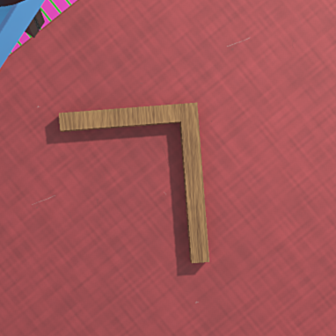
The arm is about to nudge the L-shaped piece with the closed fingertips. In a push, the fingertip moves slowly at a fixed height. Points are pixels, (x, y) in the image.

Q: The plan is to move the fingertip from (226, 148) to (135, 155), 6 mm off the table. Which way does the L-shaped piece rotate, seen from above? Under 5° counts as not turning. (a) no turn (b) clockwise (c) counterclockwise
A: a
